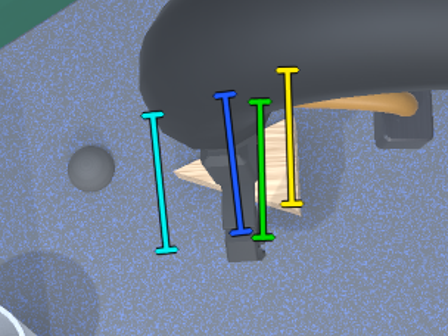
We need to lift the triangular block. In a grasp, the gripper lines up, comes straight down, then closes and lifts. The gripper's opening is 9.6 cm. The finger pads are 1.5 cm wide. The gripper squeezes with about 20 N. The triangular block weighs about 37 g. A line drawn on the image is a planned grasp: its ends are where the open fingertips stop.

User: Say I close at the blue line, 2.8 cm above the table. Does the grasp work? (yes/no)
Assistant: no
